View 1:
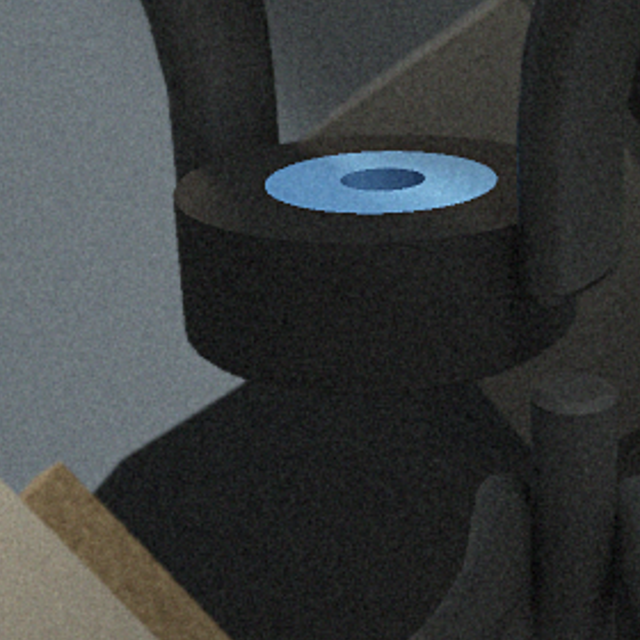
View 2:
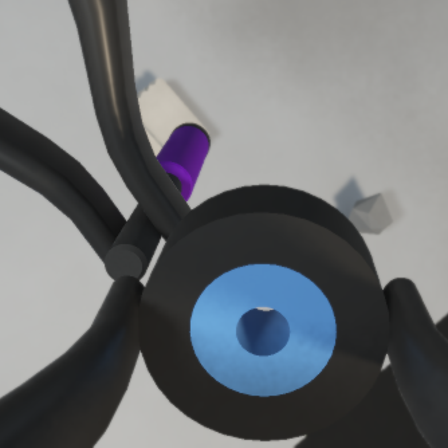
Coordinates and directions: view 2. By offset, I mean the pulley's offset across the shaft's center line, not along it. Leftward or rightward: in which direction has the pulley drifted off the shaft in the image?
Rightward
